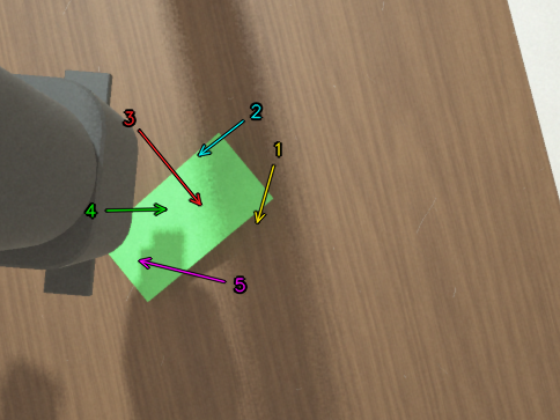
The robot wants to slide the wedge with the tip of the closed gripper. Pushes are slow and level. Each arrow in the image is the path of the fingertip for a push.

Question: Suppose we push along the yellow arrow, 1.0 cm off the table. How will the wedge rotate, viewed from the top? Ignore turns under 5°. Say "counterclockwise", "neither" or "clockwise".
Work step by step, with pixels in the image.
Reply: The push goes from (273, 165) to (257, 222).
In the image, it goes mostly down.
The center of mass is at (200, 205).
The push's line passes right of the center of mass.
Pushing down, right of the center of mass, turns it clockwise.
Answer: clockwise
